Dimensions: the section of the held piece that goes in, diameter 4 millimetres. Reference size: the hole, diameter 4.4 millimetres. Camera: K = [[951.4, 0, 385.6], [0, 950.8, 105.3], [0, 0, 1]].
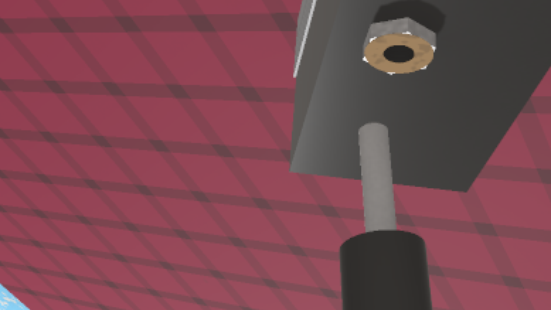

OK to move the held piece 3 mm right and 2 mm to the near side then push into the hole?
No. Swing the held piece's back end 5° left, pivoting on its tip. Then make that move, and slide it straight in.
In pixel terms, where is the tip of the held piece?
[372, 127]
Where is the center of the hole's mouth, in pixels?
[399, 53]
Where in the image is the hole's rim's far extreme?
[398, 62]
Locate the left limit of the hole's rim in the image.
[383, 53]
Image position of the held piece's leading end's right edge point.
[383, 126]
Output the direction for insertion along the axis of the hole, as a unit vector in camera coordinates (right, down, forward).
[0.01, -0.85, 0.53]
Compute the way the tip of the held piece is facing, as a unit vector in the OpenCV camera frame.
[-0.07, -0.84, 0.54]
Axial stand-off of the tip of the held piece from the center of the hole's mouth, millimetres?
11 mm
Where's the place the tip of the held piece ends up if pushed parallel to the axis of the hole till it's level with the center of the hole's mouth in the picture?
[374, 63]
